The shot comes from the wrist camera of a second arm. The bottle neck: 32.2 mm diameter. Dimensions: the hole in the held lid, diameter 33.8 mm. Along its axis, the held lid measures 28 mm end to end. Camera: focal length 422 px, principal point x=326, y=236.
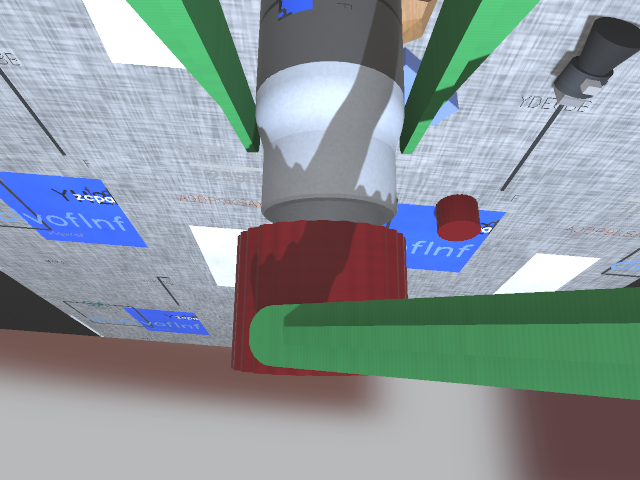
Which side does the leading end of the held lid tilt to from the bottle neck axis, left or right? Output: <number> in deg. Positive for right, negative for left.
-0.3
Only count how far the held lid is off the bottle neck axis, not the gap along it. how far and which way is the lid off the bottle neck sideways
1.6 mm left
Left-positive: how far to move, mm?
-1.6 mm
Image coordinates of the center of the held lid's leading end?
x=321, y=240
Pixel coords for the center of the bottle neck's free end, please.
x=328, y=217
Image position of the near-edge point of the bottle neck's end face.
x=329, y=197
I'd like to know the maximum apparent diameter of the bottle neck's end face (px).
130
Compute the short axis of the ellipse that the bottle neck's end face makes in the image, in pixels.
34
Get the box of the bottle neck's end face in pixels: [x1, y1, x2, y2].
[263, 197, 394, 231]
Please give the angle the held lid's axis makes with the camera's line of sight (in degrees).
78.0
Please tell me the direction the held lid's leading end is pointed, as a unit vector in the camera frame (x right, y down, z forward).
[0.01, -0.98, 0.22]
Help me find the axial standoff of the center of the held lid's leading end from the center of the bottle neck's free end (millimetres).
6.0
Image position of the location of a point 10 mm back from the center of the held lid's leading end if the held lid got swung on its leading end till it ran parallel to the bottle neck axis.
x=321, y=283
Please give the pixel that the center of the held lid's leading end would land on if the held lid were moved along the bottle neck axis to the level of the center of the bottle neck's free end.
x=322, y=216
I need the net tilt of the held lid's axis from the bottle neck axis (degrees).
0.3
